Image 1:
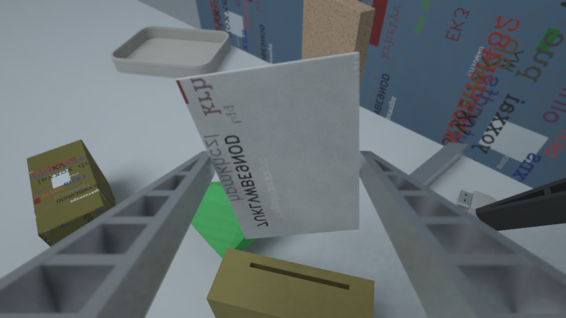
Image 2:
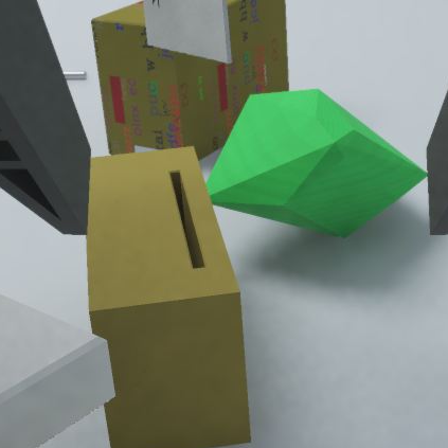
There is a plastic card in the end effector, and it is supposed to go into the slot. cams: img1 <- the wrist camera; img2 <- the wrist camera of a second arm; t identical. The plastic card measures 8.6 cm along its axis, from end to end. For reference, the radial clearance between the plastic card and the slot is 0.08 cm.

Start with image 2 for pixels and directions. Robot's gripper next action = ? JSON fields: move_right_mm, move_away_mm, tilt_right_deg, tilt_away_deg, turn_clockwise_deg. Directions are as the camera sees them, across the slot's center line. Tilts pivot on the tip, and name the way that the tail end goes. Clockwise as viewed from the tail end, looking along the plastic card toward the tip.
{"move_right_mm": -3.3, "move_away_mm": -0.6, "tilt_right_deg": 0, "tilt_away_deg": -9, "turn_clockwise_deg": 14}
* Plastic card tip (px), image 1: x=301, y=233
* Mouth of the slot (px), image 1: x=298, y=275
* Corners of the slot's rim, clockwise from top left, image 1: x=251, y=262, x=349, y=284, x=349, y=289, x=249, y=266
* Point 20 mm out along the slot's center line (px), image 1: x=299, y=258
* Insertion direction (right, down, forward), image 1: [0.00, 0.71, 0.71]
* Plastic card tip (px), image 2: x=185, y=53
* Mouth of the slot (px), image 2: x=185, y=214
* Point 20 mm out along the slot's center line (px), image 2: x=177, y=132
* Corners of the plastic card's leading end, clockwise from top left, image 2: x=149, y=45, x=153, y=45, x=229, y=62, x=225, y=63
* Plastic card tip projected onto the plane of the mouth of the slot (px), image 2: x=199, y=211
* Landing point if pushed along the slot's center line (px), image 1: x=299, y=269
